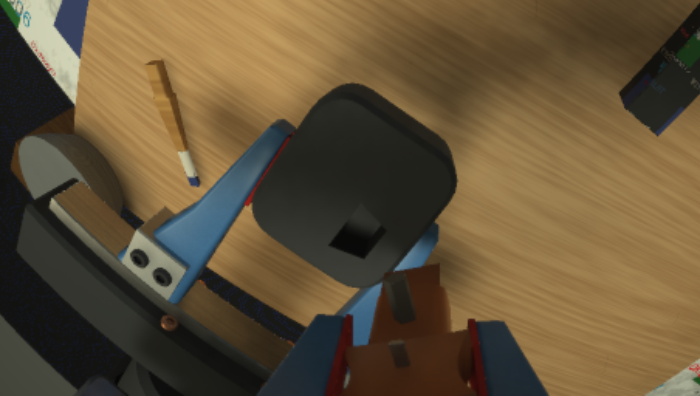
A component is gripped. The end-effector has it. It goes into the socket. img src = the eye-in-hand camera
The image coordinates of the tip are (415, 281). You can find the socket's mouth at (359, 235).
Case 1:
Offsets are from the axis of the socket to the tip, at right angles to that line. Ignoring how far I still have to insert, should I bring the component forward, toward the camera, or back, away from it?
I should bring it forward.
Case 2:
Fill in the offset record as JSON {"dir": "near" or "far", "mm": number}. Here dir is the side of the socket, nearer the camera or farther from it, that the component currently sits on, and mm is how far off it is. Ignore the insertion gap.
{"dir": "far", "mm": 5.0}
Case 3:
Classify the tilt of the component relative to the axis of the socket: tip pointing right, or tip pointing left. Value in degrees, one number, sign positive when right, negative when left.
1.6
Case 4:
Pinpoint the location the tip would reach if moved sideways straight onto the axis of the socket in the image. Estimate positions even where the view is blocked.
(355, 251)
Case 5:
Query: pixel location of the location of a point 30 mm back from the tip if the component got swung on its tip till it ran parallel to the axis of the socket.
(414, 379)
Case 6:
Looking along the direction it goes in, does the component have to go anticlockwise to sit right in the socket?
Yes
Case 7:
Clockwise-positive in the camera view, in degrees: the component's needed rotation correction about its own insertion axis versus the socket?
-41.8°
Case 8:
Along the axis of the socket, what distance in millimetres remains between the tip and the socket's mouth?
7.8 mm
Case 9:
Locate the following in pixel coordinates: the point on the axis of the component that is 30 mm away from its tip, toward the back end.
(408, 377)
